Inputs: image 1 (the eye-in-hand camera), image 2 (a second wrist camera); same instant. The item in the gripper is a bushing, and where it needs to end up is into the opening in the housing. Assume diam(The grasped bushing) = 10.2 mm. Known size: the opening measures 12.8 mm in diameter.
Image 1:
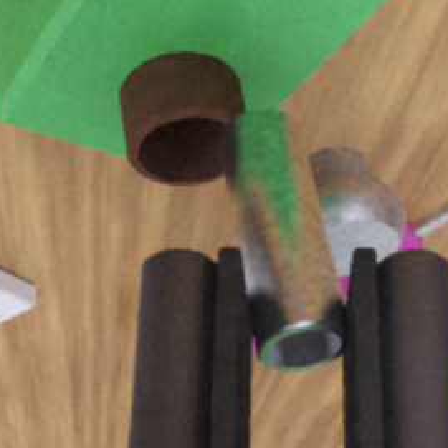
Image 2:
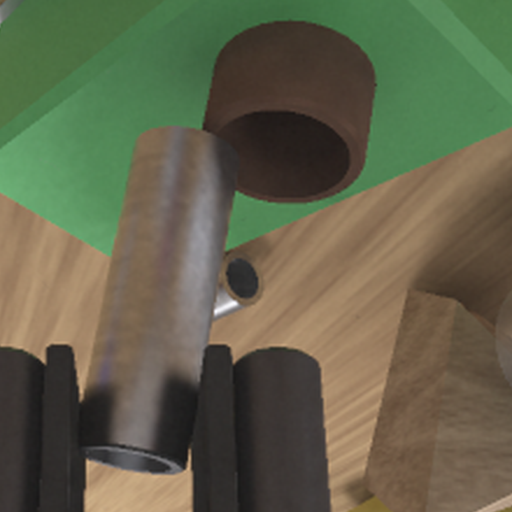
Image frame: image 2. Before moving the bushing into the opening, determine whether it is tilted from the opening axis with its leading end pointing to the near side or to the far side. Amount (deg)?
7.1° to the near side
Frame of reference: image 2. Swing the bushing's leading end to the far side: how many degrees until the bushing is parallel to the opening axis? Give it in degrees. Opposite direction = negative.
7.1
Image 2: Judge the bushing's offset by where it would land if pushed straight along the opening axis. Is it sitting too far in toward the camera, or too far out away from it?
Too far out away from it
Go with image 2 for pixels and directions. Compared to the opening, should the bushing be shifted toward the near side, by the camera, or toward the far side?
Toward the near side, 1.4 mm.
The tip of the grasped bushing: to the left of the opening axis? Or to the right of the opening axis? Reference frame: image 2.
Left
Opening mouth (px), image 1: (190, 151)
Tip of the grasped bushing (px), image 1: (260, 139)
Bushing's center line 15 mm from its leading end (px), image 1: (281, 237)
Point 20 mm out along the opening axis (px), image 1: (214, 295)
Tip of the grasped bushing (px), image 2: (186, 156)
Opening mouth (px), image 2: (280, 157)
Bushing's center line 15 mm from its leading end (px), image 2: (158, 304)
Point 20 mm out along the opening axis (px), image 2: (247, 349)
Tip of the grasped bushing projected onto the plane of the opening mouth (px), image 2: (188, 149)
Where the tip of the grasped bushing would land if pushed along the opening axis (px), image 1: (259, 134)
